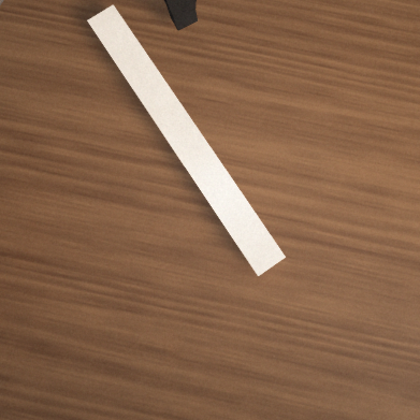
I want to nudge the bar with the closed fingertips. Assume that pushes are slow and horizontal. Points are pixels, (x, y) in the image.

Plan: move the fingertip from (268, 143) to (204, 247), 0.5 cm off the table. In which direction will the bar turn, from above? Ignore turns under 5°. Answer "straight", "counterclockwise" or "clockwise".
clockwise
